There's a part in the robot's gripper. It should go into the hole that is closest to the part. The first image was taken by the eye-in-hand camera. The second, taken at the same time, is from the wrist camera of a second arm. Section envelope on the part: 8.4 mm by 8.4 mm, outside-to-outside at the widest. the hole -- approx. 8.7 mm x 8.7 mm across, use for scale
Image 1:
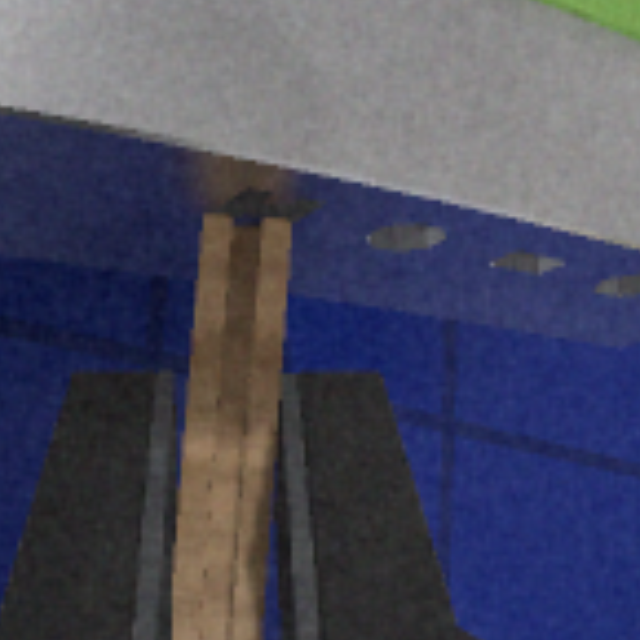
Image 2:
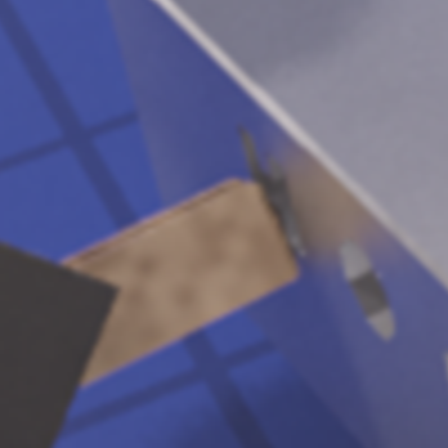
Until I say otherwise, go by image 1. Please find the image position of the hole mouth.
(264, 210)
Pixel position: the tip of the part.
(247, 227)
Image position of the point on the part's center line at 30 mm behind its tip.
(223, 535)
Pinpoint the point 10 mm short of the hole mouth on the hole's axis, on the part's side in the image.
(267, 310)
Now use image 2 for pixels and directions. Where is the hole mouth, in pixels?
(270, 189)
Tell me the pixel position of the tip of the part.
(271, 224)
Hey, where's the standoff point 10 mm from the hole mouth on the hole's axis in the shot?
(156, 241)
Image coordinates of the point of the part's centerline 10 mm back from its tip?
(156, 280)
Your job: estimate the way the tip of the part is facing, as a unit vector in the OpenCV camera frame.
[0.85, -0.40, 0.35]
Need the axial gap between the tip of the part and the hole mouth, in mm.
0.6 mm
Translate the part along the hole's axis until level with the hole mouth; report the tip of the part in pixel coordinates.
(278, 221)
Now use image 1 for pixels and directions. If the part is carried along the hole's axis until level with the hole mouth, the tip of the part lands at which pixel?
(247, 221)
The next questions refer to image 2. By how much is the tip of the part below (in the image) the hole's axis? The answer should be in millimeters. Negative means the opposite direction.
2.6
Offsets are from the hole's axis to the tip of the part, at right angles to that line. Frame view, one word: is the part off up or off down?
down
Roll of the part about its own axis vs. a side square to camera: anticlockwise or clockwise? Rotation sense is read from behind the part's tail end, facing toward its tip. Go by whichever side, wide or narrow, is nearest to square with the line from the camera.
Clockwise
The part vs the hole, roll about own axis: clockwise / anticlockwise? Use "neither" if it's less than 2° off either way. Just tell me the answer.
Anticlockwise
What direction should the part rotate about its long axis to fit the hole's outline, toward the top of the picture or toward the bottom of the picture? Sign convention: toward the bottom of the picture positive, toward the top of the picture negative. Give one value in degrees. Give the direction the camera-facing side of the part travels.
28
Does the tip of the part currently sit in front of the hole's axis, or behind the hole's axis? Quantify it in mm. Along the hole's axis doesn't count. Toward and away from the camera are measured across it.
Behind, 2.0 mm
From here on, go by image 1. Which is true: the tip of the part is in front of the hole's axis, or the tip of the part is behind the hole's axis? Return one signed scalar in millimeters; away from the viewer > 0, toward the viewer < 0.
2.8
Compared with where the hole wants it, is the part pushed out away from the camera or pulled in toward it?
Pushed out
